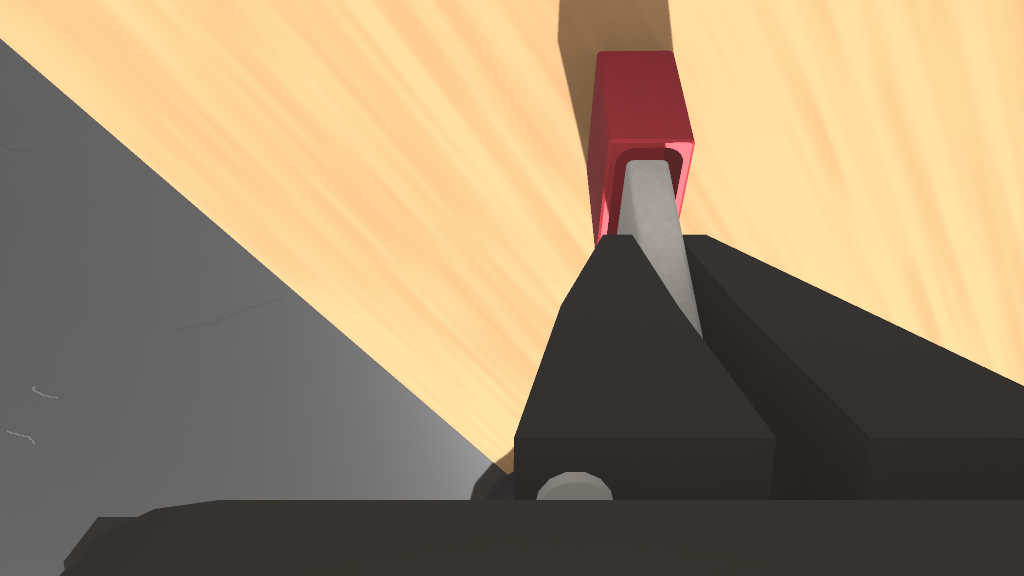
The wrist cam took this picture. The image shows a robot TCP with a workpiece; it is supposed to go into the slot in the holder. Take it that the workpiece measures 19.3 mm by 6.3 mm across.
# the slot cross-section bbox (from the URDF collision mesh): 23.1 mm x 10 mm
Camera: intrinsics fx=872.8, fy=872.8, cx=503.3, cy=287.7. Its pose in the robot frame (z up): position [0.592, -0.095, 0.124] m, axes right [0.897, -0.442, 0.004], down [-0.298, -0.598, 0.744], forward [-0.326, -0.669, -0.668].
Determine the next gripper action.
It's lined up and straight, so guide it straight in.

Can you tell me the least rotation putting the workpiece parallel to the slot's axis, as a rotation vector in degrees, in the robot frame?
[0, 0, 0]
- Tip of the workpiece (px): [640, 207]
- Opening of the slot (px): [642, 205]
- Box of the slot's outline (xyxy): [605, 147, 682, 257]
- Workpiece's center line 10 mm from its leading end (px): [647, 253]
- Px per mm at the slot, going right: 6.5
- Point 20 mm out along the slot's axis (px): [658, 302]
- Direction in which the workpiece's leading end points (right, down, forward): [0.00, -0.74, 0.67]

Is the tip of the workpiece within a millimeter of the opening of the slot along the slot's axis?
Yes
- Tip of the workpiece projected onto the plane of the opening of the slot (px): [640, 206]
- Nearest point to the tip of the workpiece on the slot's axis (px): [642, 206]
